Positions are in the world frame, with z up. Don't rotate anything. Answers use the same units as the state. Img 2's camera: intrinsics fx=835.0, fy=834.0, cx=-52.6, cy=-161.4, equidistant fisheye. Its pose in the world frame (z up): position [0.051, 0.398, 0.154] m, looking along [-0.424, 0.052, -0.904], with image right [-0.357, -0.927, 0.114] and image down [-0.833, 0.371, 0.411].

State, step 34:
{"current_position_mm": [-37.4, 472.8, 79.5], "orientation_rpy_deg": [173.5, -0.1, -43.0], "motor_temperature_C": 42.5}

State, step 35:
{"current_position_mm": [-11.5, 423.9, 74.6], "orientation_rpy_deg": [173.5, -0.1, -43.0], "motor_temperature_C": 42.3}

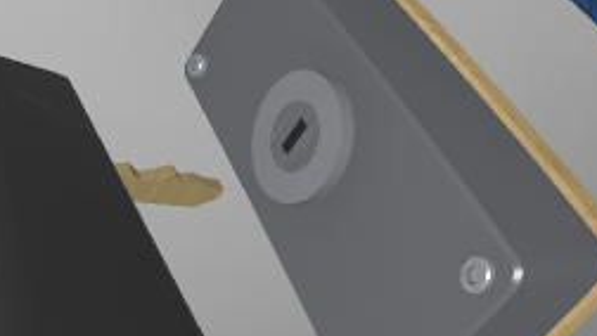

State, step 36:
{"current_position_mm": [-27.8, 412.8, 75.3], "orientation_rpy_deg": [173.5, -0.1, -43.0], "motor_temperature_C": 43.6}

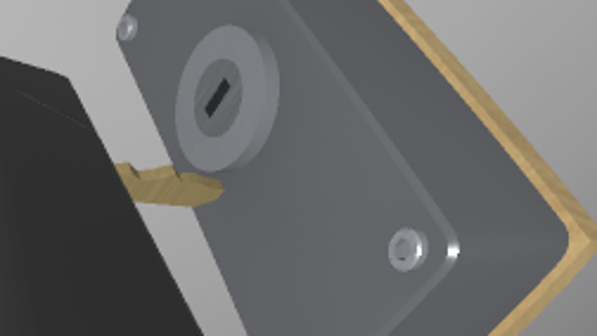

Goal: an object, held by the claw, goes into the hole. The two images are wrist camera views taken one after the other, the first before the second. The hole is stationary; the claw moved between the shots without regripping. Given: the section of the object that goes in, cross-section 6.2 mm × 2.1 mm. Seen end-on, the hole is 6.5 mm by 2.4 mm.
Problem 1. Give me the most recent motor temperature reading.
43.6 C
